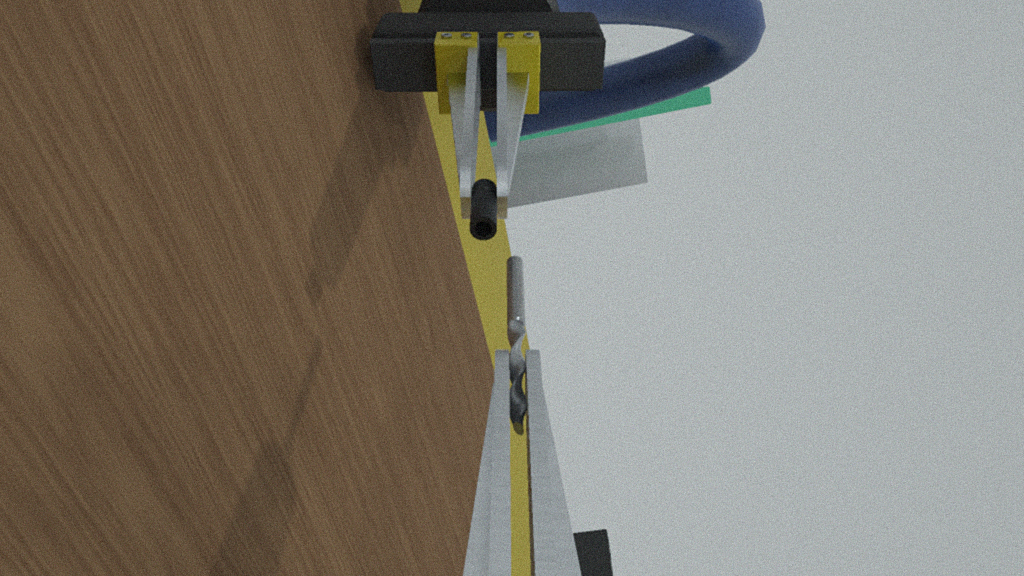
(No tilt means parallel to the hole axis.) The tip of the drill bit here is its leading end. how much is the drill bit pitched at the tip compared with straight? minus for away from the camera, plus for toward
+1.6°
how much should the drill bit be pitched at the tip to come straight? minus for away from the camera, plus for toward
-1.6°
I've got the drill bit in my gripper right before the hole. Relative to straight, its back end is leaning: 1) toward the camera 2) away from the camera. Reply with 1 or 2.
2
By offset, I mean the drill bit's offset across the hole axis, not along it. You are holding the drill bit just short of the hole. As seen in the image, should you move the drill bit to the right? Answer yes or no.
No
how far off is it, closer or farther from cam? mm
farther, 7.5 mm
